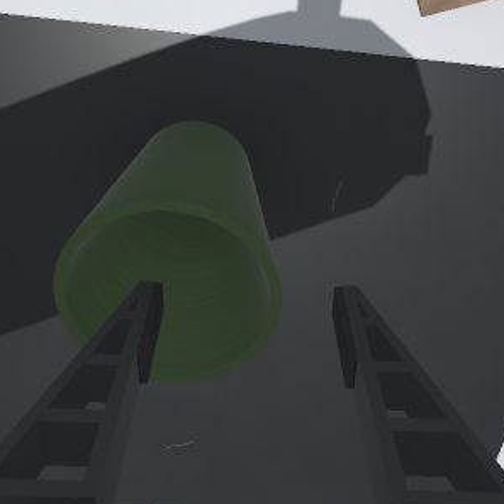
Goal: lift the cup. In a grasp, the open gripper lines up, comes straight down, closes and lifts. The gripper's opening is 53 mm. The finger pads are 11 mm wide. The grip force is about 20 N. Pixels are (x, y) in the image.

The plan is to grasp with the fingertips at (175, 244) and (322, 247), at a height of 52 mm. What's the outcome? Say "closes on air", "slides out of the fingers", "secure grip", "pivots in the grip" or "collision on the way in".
secure grip
